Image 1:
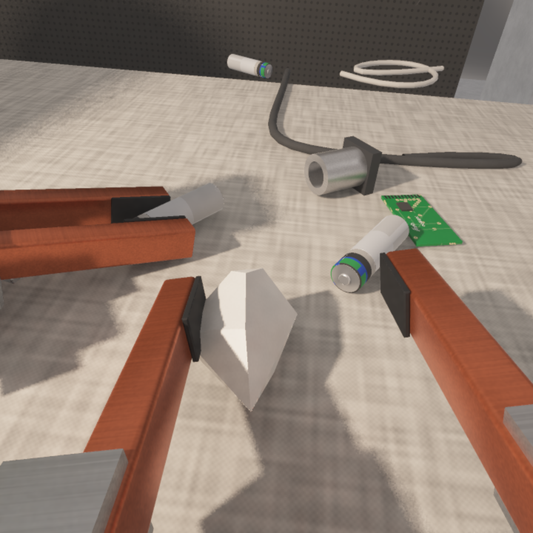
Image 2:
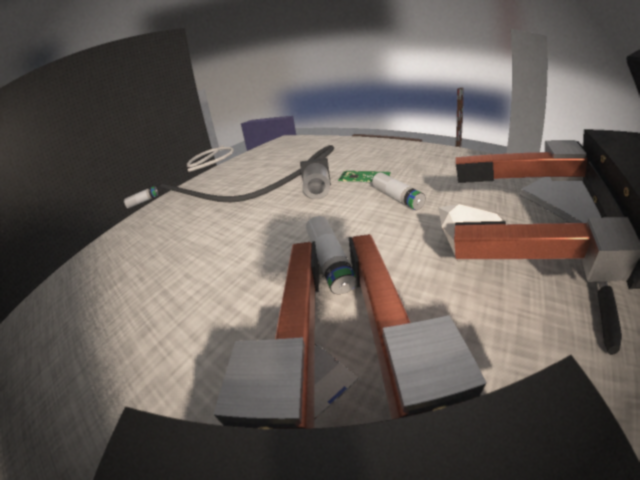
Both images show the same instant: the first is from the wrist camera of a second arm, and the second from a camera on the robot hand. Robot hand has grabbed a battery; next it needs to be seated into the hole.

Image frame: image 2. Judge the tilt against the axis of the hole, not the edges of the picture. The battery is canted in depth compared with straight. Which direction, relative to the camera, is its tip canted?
Toward the camera
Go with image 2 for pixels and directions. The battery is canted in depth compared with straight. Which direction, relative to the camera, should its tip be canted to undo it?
Away from the camera
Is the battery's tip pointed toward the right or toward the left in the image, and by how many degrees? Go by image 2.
Toward the left, 14°
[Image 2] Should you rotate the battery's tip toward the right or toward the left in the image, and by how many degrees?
Toward the right, 14°
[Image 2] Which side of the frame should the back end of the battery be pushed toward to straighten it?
Left
